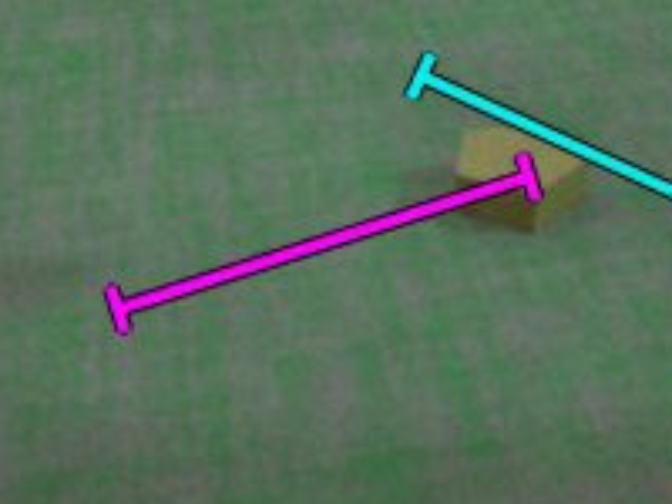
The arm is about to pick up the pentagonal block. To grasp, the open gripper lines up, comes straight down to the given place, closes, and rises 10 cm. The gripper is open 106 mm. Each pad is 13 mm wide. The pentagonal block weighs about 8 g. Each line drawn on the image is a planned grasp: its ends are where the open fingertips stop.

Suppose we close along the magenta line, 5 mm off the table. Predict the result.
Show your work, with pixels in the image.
Open fingertips: [117, 309] and [528, 176]
Way in: a finger hits the pentagonal block at [563, 159].
Answer: A finger hits the pentagonal block on the way in.
